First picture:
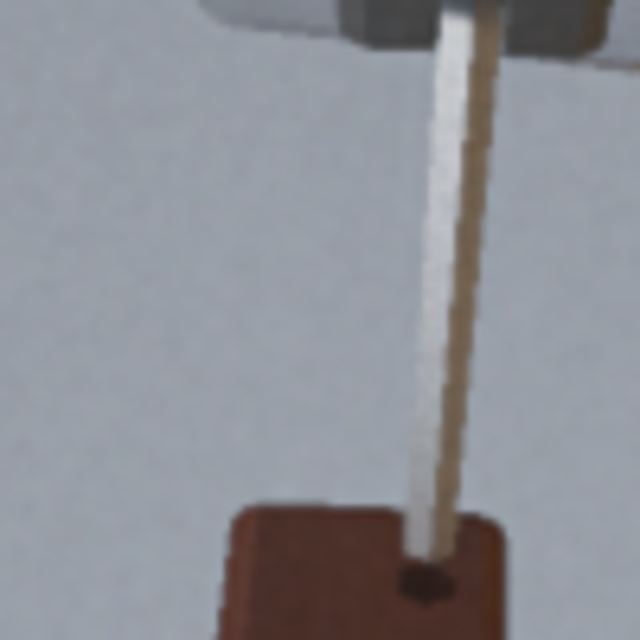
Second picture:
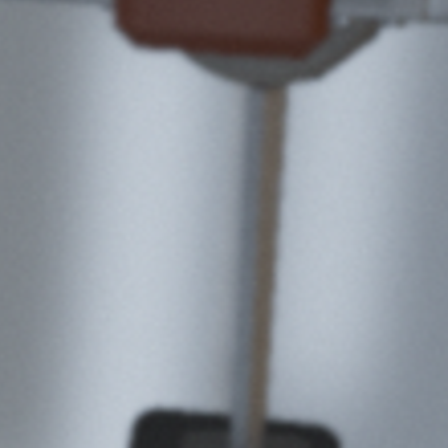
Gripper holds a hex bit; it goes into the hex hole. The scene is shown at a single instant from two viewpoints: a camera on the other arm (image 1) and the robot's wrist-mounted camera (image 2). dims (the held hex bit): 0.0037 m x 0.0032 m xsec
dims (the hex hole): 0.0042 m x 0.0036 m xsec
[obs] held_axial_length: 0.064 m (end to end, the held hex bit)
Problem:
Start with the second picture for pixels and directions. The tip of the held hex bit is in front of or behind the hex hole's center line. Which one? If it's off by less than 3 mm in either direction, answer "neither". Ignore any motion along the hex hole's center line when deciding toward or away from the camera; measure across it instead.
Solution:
neither
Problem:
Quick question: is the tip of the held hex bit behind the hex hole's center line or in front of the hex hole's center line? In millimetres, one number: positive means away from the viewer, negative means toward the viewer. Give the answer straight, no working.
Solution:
0
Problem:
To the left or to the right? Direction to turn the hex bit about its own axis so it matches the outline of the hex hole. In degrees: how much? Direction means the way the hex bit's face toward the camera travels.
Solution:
Can't tell exactly from this view: probably between 18° left and 21° right. A closer look or another angle would help.
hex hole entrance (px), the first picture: (426, 582)
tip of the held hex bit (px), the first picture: (429, 544)
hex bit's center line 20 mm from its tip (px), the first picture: (448, 297)
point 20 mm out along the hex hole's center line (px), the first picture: (443, 345)
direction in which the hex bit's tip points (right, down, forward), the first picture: [-0.04, 0.66, 0.75]
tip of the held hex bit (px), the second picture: (264, 86)
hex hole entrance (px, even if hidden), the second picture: (266, 48)
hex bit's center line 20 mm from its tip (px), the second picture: (254, 287)
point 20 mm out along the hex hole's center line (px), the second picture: (254, 254)
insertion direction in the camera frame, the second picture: [0.05, -0.91, -0.41]
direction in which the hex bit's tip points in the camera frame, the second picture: [0.05, -0.91, -0.41]
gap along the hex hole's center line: 3 mm
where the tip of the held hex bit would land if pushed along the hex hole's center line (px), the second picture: (266, 48)
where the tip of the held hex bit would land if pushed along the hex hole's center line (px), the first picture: (426, 582)
